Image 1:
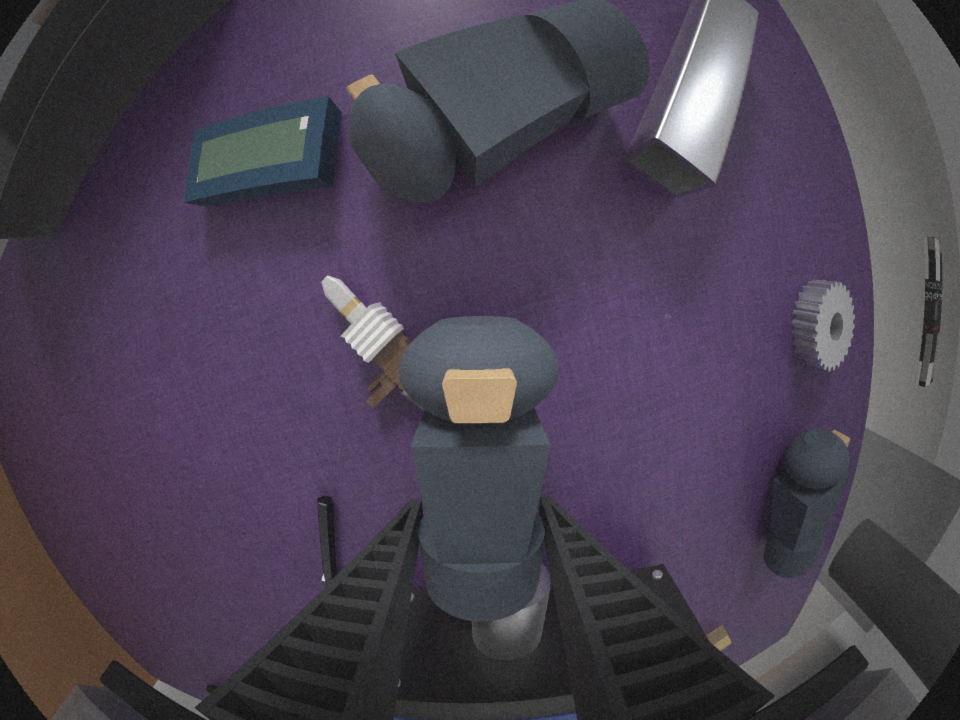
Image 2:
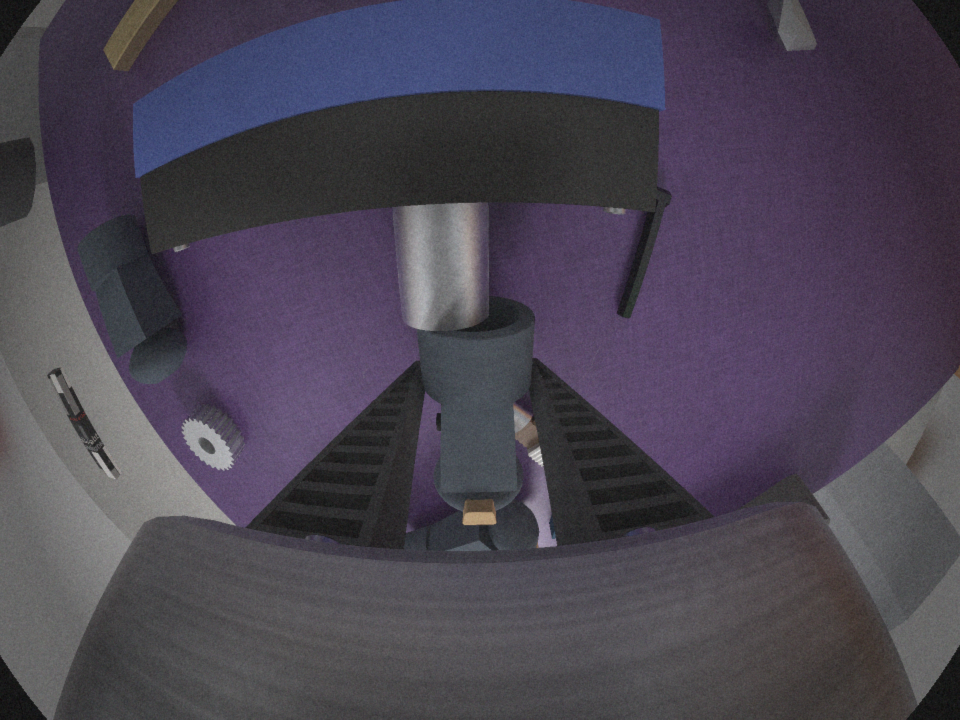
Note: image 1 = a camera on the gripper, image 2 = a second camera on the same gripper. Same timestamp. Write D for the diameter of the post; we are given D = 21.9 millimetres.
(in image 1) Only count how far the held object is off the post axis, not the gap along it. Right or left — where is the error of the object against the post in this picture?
Left
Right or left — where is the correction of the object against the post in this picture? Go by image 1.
Right
